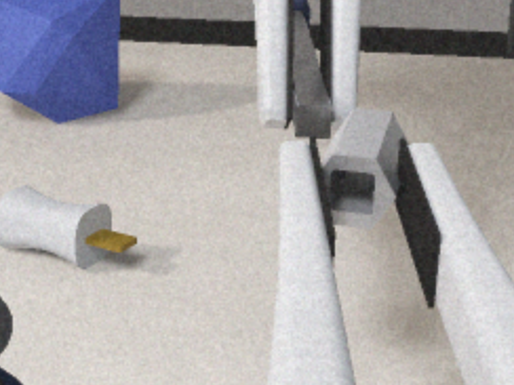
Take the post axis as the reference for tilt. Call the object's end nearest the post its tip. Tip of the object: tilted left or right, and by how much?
Right by 13°
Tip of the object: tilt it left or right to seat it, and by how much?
Left by 13°
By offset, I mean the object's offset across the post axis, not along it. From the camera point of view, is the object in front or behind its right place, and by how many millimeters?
Behind, 3.6 mm
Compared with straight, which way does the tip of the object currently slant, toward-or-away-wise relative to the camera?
Away from the camera
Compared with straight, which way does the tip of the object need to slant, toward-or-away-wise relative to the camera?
Toward the camera
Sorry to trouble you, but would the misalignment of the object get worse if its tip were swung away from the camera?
Yes
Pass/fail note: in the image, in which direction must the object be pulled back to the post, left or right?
Left
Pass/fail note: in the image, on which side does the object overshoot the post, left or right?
Right
